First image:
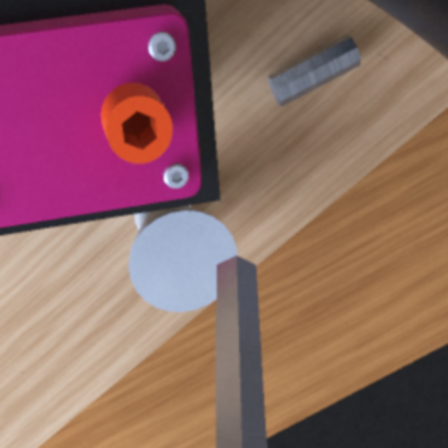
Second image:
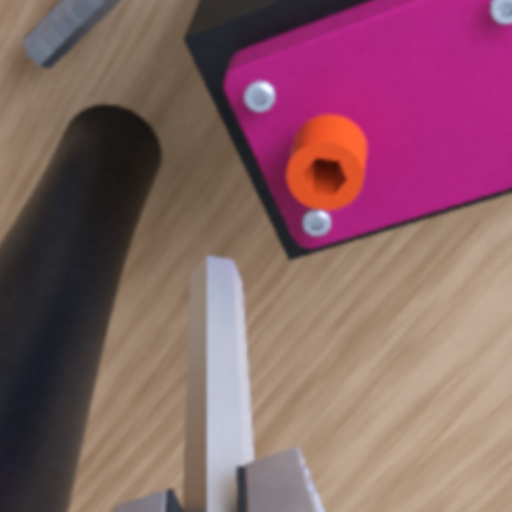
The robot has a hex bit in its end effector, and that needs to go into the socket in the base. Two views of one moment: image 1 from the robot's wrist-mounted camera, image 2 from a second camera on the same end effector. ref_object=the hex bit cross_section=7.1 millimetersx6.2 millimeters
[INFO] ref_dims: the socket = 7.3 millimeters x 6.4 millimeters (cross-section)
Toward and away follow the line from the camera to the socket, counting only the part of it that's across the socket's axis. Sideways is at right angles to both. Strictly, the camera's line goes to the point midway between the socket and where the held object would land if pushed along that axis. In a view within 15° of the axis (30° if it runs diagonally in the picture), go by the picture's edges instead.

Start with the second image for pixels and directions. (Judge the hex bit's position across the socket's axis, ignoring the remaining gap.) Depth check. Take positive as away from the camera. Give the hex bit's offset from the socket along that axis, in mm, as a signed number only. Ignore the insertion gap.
-4.4
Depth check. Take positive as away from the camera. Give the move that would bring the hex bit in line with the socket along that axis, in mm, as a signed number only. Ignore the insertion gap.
+4.4
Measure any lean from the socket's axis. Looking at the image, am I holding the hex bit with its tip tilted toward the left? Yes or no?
Yes
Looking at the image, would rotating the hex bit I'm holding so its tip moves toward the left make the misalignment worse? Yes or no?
Yes
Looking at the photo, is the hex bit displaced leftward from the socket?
Yes
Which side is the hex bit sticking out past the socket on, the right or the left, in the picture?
left
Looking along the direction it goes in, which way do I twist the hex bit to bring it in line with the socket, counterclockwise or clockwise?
Twist it 3° counterclockwise.
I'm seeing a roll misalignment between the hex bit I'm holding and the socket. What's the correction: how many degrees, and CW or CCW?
3° CCW
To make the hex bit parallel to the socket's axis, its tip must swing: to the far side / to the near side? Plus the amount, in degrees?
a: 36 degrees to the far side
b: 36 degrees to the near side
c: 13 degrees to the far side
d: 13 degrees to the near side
d
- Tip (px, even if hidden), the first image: x=236, y=272
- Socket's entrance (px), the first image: x=139, y=130
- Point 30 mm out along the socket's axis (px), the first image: x=166, y=189
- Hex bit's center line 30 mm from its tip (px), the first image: x=239, y=408
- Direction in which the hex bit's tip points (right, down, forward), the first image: [0.00, -0.70, 0.71]
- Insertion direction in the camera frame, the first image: [-0.22, -0.58, 0.78]
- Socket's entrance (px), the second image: x=324, y=176
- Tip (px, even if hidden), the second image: x=215, y=277
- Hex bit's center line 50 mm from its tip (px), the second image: x=219, y=466
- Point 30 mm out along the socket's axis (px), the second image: x=307, y=278
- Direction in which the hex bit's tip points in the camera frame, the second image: [-0.01, -0.48, 0.88]
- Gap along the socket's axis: 41.0 mm
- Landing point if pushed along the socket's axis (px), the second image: x=254, y=136
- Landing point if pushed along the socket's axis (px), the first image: x=186, y=178
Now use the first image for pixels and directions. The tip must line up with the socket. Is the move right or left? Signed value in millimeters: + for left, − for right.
+4.0
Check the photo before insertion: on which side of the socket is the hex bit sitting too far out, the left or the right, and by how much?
The right, 4.0 mm
